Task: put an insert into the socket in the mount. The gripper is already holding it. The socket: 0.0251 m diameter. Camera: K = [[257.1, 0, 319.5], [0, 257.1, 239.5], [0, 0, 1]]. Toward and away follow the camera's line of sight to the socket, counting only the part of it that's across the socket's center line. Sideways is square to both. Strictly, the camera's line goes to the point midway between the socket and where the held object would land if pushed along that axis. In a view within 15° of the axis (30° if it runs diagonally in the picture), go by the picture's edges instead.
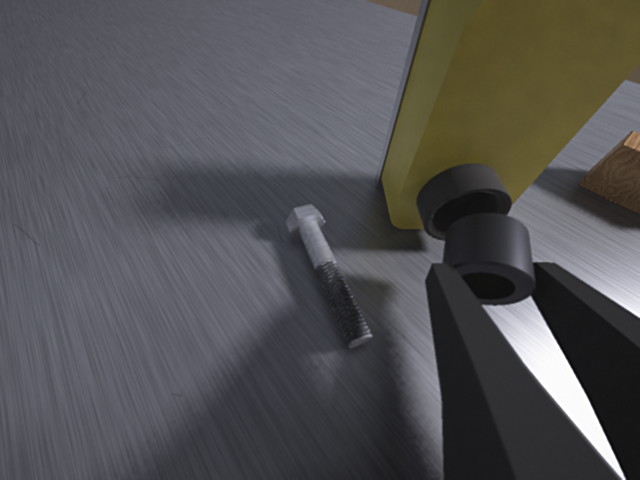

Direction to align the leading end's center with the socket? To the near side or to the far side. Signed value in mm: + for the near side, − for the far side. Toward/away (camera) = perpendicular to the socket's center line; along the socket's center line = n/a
-7.2
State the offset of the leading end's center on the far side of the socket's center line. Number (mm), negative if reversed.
-7.2
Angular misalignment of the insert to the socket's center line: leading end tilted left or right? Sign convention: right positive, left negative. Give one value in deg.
+17
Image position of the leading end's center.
(484, 238)
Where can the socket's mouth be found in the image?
(465, 218)
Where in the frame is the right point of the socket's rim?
(500, 204)
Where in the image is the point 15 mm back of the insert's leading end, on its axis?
(484, 273)
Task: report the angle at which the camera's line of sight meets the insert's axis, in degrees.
49 deg
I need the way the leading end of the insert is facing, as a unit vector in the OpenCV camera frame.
[0.35, -0.76, 0.55]
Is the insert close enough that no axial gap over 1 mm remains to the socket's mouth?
No
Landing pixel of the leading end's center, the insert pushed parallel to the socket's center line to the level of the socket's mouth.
(468, 205)
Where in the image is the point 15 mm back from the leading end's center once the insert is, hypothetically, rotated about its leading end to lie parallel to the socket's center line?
(502, 276)
